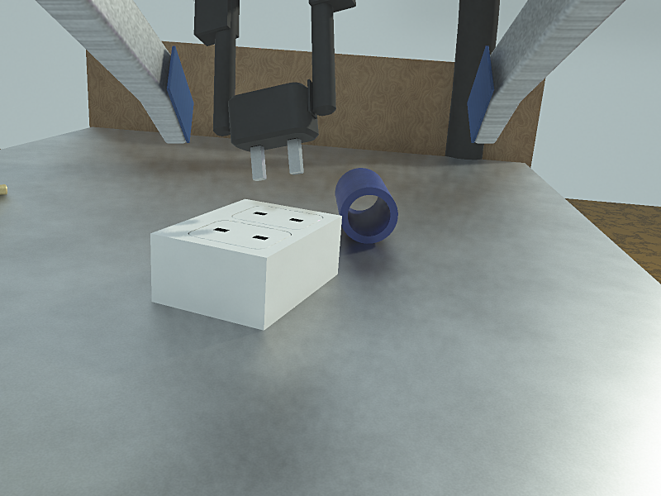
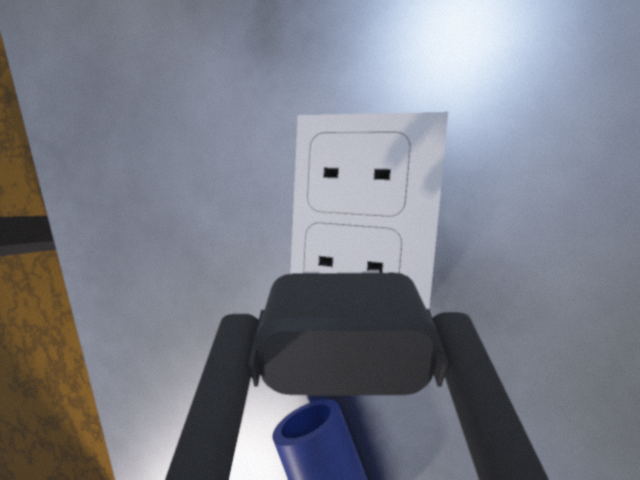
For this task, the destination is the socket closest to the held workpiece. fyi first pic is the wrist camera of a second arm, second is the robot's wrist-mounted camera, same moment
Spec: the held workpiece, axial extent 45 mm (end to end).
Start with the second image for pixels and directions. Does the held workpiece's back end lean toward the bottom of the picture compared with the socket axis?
Yes

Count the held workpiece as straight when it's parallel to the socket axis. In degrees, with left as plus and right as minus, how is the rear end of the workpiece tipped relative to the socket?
-16°

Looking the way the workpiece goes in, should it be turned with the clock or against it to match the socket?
With it

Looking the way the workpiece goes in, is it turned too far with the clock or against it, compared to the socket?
Against it

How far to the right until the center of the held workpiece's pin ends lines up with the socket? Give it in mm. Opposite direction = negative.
-1.2

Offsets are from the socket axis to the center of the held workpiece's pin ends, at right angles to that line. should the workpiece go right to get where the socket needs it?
no
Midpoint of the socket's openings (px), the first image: x=278, y=216
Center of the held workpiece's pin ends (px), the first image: x=278, y=176
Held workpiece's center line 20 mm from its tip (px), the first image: x=275, y=140
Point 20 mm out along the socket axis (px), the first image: x=279, y=180
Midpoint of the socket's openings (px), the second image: x=349, y=264
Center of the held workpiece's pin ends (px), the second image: x=340, y=275
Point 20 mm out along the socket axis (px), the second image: x=338, y=272
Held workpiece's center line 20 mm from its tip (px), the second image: x=342, y=306
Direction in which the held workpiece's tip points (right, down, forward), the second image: [0.02, -0.40, 0.92]
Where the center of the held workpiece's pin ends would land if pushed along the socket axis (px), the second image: x=352, y=265
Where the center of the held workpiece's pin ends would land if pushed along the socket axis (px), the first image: x=276, y=216

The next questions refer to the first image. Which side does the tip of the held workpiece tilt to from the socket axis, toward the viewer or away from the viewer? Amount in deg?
23 deg toward
